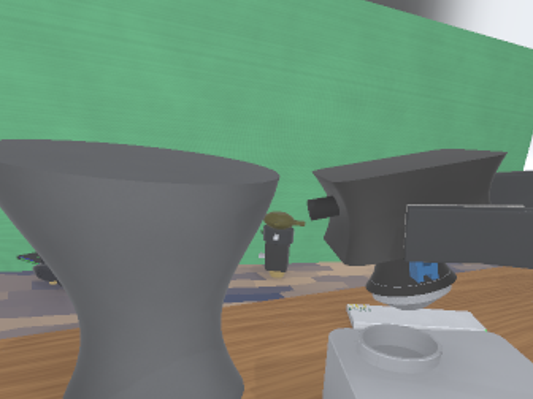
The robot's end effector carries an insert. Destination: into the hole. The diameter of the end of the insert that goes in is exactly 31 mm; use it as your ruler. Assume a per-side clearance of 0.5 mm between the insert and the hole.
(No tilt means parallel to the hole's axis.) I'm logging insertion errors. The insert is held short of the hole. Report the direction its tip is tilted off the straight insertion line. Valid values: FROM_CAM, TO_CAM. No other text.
FROM_CAM
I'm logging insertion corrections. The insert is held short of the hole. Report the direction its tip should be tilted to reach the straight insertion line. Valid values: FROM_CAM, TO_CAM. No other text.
TO_CAM
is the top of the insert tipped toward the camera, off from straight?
yes
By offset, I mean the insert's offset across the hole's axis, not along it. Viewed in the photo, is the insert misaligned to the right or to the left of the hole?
Right
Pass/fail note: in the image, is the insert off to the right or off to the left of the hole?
Off to the right
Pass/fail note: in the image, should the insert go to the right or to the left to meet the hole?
To the left
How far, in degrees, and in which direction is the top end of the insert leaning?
15° to the left
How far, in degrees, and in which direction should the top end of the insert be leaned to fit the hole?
15° to the right
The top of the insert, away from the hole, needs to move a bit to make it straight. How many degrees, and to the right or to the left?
15° to the right
